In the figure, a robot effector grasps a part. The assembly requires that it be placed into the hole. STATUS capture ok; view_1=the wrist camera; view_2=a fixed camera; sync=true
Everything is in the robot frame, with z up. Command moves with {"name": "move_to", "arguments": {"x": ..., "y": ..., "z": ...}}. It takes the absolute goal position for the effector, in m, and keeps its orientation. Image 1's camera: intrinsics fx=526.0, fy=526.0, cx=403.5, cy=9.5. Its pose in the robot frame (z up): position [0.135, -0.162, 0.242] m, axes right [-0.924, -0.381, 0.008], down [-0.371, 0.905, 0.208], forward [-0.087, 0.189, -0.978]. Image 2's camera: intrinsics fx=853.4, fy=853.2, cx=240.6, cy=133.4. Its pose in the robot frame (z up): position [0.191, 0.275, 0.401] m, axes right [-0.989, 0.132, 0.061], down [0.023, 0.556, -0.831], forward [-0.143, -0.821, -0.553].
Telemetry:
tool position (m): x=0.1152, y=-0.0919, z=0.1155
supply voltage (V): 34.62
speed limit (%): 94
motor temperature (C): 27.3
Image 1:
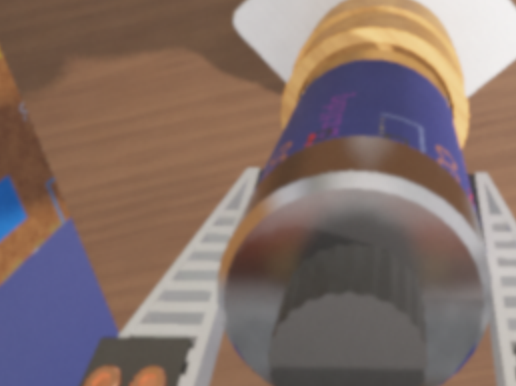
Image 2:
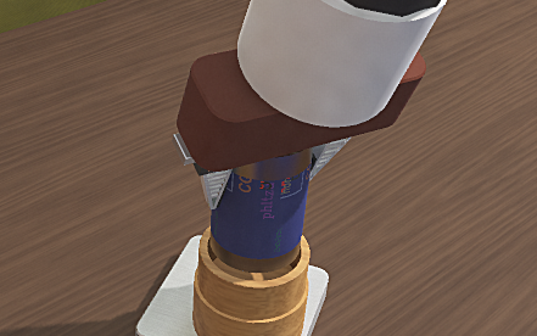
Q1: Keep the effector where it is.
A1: {"name": "move_to", "arguments": {"x": 0.1152, "y": -0.0919, "z": 0.1155}}
